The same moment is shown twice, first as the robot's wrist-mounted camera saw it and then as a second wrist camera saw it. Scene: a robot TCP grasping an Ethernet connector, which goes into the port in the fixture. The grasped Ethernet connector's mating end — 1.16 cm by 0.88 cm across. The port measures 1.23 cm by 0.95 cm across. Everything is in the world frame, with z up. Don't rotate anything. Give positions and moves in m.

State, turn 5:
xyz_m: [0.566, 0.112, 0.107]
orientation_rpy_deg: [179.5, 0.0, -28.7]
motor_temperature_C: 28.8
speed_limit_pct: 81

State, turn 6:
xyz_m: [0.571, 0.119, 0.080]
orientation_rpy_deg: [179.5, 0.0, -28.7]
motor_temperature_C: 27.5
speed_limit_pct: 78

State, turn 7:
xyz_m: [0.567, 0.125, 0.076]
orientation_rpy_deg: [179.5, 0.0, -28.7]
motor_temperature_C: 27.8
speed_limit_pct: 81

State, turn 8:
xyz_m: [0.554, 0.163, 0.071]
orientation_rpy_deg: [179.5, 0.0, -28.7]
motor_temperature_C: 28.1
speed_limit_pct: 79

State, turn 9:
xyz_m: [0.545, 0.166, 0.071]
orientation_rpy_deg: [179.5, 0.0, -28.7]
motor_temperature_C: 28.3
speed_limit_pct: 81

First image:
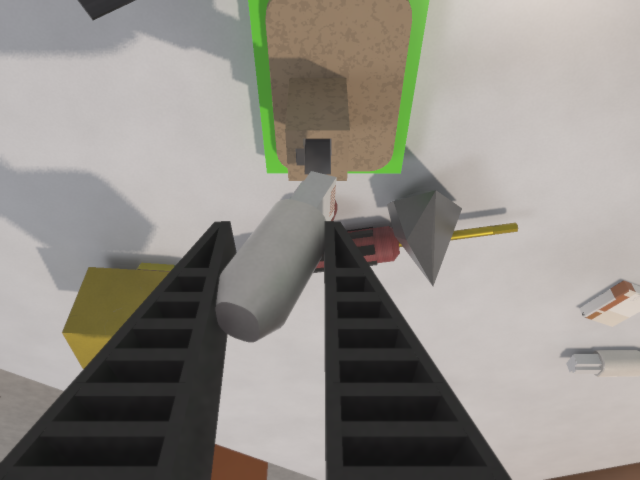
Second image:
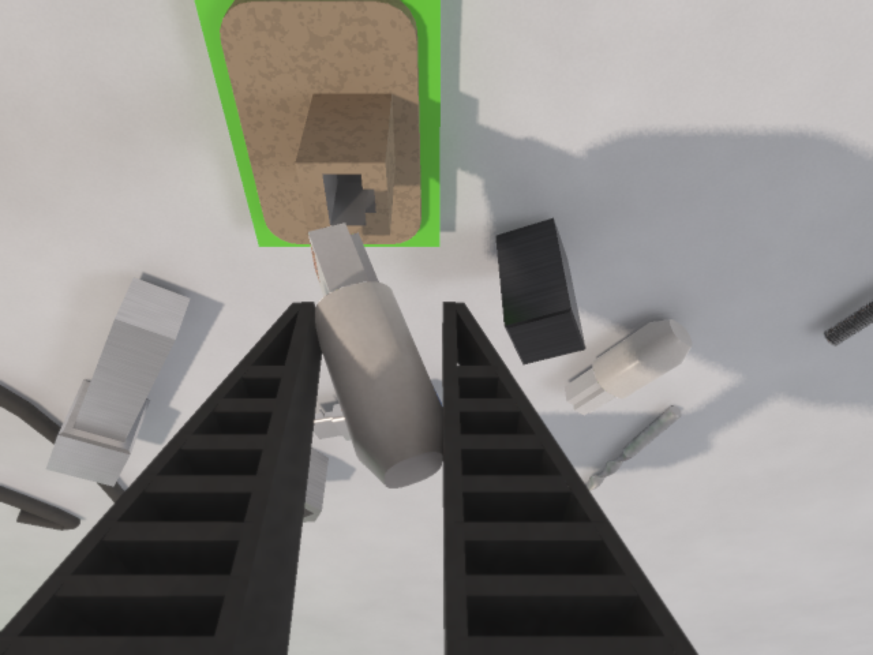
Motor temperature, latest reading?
28.3 C
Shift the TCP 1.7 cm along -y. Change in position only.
[0.000, -0.017, 0.000]
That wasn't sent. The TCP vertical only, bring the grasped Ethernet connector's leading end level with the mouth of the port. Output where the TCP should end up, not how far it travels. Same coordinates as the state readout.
[0.545, 0.166, 0.057]
